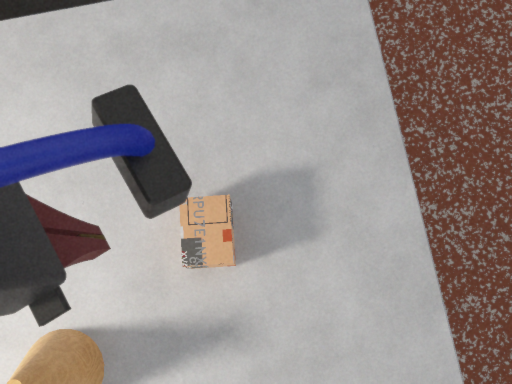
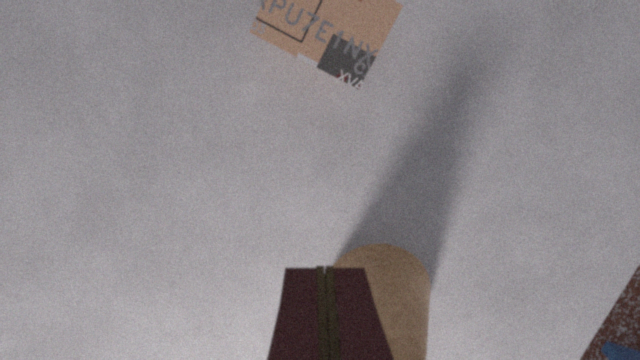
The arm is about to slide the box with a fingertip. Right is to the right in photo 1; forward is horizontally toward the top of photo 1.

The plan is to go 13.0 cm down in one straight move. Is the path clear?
Yes.
